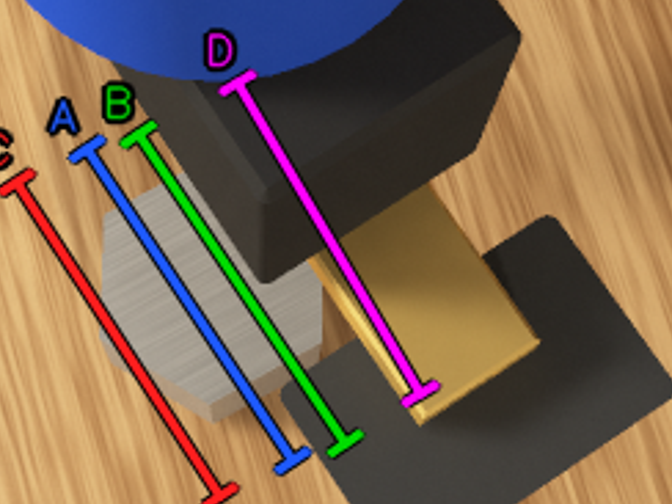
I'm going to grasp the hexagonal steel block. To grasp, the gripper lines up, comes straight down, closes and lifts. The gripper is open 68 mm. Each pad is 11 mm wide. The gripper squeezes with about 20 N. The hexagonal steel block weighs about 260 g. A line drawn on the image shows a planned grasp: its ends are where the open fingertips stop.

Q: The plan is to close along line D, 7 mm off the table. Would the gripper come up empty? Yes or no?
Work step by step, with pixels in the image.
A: Open fingertips: (237, 82) and (420, 393)
Way in: clear.
The fingers overlap it by 19 mm from their tips.
They meet a corner or a slope.
That's too steep for friction to hold.
Answer: Yes
